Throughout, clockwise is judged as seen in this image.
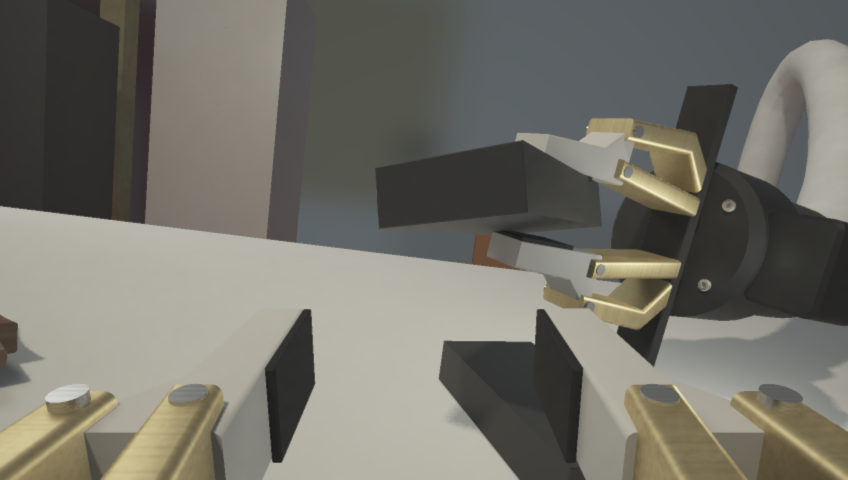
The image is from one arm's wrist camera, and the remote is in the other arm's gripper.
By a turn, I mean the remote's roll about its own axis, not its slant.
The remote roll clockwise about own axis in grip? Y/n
No
